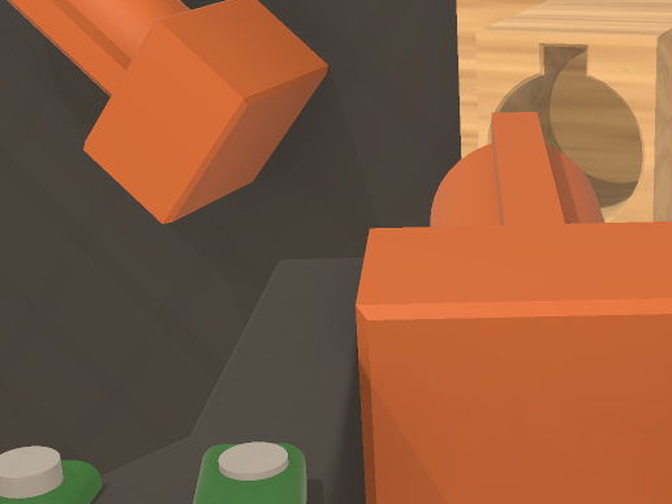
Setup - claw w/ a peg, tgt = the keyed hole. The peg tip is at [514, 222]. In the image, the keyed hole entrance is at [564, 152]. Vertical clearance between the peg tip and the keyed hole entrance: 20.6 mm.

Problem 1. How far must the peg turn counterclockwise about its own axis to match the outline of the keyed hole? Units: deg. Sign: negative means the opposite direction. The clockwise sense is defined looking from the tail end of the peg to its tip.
+1
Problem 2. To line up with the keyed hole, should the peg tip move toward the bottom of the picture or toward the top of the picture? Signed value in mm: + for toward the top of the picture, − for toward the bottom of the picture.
+4.7
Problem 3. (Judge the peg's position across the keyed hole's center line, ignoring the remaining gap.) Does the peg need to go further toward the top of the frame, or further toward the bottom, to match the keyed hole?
Further toward the top
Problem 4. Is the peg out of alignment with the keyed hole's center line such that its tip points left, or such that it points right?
left
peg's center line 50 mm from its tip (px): [535, 369]
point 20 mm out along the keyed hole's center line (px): [516, 188]
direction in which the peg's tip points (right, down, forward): [0.02, -0.38, 0.92]
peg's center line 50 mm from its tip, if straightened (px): [347, 356]
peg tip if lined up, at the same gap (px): [515, 189]
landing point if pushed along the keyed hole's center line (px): [563, 183]
